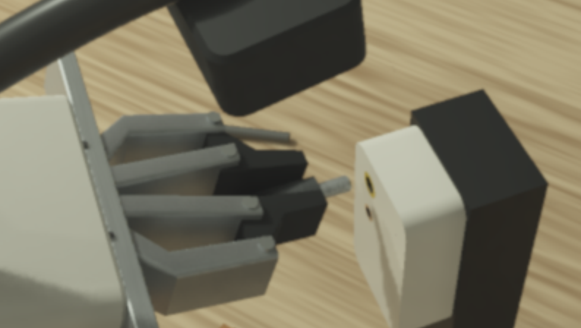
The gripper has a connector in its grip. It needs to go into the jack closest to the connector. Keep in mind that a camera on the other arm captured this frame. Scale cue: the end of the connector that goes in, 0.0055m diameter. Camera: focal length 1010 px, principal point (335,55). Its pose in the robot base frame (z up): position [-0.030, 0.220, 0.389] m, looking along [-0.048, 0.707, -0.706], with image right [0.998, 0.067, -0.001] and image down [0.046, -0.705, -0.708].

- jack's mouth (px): (369,184)
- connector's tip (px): (349,182)
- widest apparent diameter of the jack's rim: 19 px
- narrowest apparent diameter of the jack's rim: 5 px
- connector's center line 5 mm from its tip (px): (334,186)
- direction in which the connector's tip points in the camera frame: [0.93, -0.25, 0.28]
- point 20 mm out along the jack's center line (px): (310,203)
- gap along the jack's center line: 5.5 mm
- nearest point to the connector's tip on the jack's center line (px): (353,190)
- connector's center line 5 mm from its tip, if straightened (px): (334,187)
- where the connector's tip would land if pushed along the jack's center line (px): (365,177)

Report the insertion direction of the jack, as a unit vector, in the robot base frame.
[0.90, 0.43, 0.00]

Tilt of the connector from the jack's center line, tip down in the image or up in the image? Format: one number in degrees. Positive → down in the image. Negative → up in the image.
1

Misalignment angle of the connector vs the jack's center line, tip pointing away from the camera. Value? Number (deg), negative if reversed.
1

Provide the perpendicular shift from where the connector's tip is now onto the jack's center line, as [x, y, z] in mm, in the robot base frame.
[1.5, -3.1, 0.2]

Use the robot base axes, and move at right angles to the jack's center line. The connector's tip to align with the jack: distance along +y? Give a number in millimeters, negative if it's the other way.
-3.1
